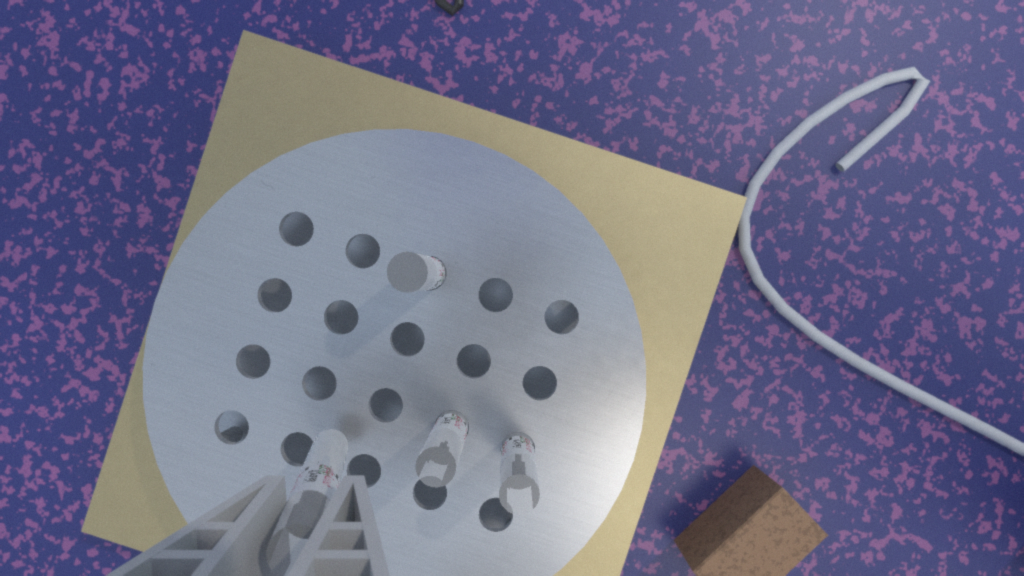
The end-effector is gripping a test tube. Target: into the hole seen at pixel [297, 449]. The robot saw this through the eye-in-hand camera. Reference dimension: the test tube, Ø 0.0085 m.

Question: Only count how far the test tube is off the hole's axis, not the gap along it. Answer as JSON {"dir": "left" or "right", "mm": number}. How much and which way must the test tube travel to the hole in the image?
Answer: {"dir": "left", "mm": 11.3}
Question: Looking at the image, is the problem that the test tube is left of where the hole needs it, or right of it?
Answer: It's right of it.
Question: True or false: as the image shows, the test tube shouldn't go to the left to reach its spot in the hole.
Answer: False
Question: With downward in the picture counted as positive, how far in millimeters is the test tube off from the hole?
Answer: -3.5 mm
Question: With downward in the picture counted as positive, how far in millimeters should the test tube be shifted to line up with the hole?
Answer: +3.5 mm
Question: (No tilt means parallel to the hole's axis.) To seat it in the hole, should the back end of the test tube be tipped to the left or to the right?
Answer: left
